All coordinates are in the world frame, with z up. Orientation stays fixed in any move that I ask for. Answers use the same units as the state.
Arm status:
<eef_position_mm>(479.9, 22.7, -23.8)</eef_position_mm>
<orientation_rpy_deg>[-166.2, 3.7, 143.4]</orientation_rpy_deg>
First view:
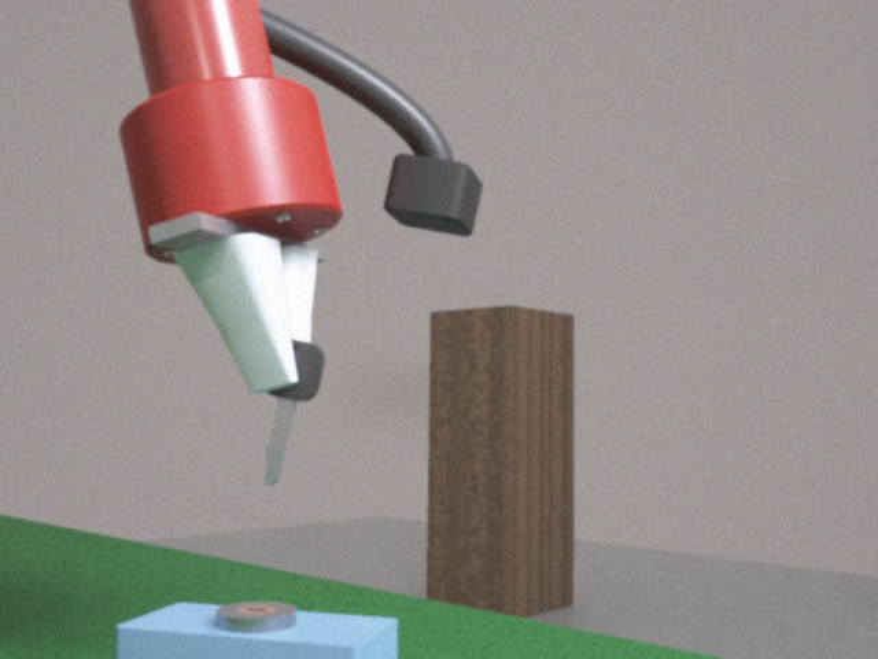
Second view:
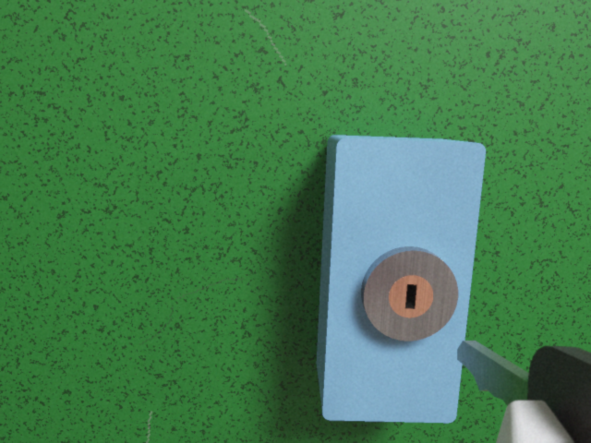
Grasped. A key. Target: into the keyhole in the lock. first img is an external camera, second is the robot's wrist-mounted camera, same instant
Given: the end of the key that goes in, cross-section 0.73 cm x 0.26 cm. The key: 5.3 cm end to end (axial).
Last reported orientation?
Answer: [-166.2, 3.7, 143.4]
